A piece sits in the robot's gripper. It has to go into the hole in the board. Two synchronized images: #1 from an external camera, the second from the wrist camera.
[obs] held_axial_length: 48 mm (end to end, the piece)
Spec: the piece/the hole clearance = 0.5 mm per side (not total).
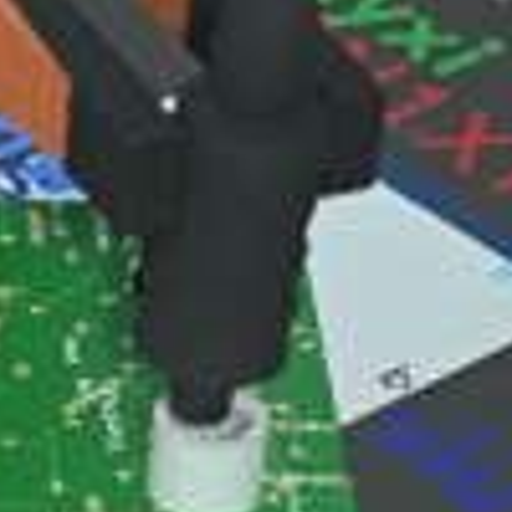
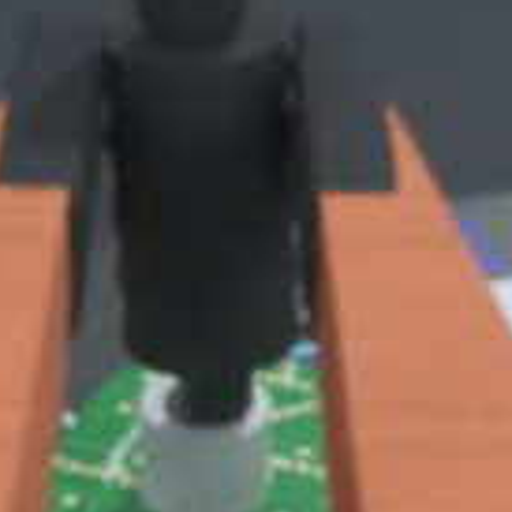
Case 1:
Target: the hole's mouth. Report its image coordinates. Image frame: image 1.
x=211, y=416

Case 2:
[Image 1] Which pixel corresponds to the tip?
x=198, y=409

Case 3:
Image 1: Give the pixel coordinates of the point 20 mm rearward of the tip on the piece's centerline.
x=230, y=234

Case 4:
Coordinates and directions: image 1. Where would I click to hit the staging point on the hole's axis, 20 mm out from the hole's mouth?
x=230, y=243

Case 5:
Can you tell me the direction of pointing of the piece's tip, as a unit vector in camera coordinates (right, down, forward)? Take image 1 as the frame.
[-0.12, 0.85, 0.51]

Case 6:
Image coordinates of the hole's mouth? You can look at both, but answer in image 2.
x=205, y=402

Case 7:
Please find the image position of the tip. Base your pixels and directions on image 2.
x=216, y=405

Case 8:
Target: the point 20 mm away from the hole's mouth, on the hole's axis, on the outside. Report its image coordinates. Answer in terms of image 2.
x=209, y=192

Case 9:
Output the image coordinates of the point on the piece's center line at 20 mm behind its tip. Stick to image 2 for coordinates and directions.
x=203, y=194

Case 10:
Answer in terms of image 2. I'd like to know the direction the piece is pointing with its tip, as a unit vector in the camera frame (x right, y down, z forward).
[0.06, 0.94, 0.33]

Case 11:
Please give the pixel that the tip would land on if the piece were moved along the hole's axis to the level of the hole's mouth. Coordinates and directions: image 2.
x=216, y=409

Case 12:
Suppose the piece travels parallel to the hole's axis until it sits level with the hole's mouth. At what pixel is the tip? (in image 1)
x=197, y=412

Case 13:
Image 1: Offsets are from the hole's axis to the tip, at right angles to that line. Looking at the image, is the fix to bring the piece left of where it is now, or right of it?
The fix is to bring it right.

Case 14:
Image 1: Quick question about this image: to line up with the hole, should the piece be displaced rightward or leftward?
It should be displaced rightward.

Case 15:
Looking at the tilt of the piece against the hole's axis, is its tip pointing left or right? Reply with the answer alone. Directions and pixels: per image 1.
left

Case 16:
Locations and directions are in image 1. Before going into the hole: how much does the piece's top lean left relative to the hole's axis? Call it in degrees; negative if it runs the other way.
-4

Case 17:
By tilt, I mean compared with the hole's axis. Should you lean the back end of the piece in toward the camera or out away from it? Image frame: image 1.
toward

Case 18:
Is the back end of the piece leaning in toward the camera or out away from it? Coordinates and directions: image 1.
away

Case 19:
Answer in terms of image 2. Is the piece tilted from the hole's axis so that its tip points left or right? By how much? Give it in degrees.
4° right

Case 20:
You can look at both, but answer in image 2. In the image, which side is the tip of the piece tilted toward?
Right
